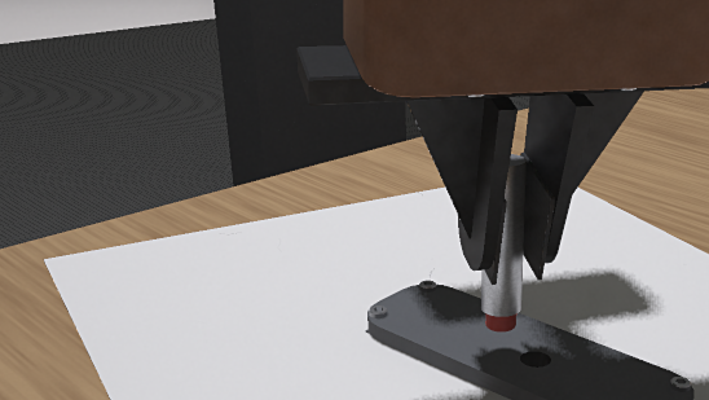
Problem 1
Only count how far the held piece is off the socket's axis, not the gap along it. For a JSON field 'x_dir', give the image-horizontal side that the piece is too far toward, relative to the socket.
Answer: left
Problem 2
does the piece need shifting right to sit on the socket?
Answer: yes
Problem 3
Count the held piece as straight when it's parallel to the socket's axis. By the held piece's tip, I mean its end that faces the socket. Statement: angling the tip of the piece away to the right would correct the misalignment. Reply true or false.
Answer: false
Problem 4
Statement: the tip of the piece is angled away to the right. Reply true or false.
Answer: true
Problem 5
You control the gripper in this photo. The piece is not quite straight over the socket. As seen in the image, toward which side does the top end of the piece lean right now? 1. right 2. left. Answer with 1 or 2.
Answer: 2
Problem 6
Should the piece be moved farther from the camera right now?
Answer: No
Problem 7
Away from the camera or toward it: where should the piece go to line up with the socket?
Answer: Toward it
